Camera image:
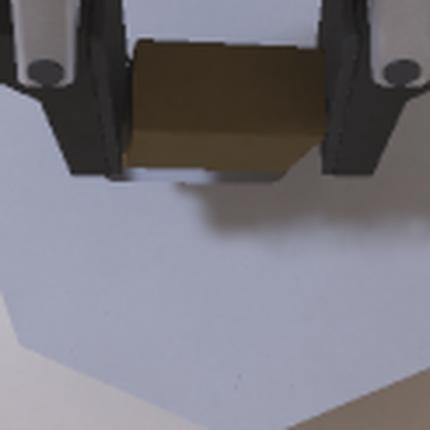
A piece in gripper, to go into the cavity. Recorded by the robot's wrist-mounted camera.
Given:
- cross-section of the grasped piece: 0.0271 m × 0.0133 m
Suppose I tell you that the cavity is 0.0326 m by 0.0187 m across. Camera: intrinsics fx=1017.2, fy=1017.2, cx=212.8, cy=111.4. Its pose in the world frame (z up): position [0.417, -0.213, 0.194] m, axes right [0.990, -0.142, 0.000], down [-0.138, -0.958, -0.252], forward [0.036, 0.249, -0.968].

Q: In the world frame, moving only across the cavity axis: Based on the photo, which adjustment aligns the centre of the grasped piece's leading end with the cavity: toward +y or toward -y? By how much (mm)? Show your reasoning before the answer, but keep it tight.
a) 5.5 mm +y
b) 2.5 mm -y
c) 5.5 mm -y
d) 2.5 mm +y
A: Move to the right ≈ -2.0 mm, along [0.99, -0.14, 0.00]
Move toward the bottom of the picture ≈ -2.2 mm, along [-0.14, -0.99, 0.00]
y: -2.0 × -0.14 + -2.2 × -0.99 = 2.5 mm
Answer: d
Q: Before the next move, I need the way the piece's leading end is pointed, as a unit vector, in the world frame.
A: [-0.15, 0.03, -0.99]
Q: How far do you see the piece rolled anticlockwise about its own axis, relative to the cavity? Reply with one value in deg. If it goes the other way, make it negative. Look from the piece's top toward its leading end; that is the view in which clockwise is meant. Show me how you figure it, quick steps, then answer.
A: Across its leading end, its midline runs from (120, 127) to (286, 133)
Matched to the cavity, that would run from (120, 127) to (286, 134)
So it's rolled about 0°
Answer: 0
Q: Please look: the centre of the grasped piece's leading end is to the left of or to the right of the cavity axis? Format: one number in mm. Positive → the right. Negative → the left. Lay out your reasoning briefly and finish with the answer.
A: Leading end at (204, 130), cavity at (193, 128)
Gap along the axis ≈ 7.4 mm
Pushed straight in, it lands at (205, 140)
Its miss has a component of 11.6 px to the right
Scale that way ≈ 5.9 px/mm
Offset = 11.6 / 5.9 = 2.0 mm
Answer: 2.0
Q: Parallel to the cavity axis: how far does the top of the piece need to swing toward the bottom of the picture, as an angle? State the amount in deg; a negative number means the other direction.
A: 0
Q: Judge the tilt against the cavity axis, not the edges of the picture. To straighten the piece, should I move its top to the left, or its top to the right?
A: Top to the left
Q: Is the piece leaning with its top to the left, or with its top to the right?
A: Top to the right
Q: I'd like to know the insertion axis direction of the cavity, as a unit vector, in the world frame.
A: [0.00, 0.00, -1.00]
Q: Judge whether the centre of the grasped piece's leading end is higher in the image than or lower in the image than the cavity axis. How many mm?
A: Lower, 2.2 mm
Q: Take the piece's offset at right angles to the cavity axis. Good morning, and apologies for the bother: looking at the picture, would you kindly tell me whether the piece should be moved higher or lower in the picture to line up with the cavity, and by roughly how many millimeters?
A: Higher, by 2.2 mm
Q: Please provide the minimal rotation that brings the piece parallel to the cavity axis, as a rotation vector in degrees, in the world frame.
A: [-2, -9, 0]
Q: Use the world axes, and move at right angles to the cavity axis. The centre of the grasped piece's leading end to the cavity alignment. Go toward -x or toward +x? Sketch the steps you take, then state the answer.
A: Move to the right ≈ -2.0 mm, along [0.99, -0.14, 0.00]
Move toward the bottom of the picture ≈ -2.2 mm, along [-0.14, -0.99, 0.00]
x: -2.0 × 0.99 + -2.2 × -0.14 = -1.7 mm
Answer: -x
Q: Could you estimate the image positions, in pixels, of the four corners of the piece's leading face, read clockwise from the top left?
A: (121, 87), (285, 94), (287, 173), (120, 168)
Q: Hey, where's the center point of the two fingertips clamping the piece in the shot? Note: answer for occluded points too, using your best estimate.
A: (221, 115)
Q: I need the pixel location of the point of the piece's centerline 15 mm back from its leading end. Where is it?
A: (219, 107)
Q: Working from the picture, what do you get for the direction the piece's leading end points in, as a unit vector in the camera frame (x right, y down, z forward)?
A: [-0.15, 0.24, 0.96]
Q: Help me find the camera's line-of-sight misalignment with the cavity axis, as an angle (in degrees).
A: 14°
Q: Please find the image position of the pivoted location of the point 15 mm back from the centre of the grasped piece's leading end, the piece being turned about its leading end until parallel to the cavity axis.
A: (203, 106)
